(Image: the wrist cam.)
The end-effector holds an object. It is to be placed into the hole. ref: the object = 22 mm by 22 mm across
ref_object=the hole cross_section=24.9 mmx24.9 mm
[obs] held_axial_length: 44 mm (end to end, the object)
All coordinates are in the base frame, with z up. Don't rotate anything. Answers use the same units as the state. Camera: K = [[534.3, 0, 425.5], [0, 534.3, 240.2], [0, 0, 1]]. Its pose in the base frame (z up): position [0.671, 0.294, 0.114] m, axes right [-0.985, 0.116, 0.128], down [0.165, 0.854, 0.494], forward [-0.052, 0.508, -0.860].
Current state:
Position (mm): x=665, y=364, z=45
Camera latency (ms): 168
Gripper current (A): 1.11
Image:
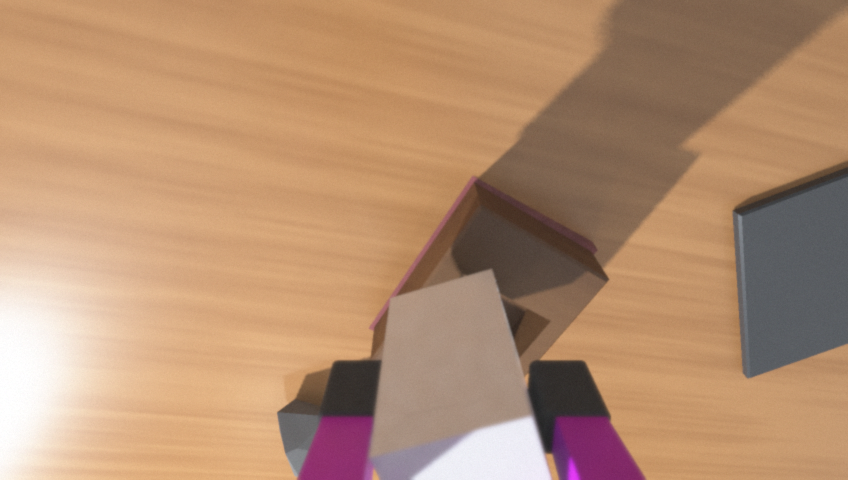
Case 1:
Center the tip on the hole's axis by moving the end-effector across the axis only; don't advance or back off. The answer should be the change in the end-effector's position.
x=-5, y=10, z=1
